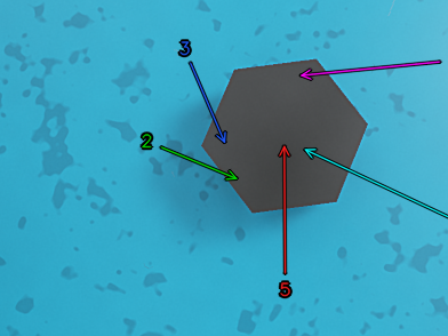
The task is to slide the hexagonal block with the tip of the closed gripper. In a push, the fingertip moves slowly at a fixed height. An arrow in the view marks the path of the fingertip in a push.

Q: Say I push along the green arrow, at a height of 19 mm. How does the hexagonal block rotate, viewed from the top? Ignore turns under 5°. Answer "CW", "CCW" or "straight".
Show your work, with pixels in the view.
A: The push goes from [161, 147] to [236, 178].
In the view, it goes mostly right.
The center of mass is at [284, 138].
The push's line passes below the center of mass.
Pushing right, below the center of mass, turns it counterclockwise.
Answer: CCW
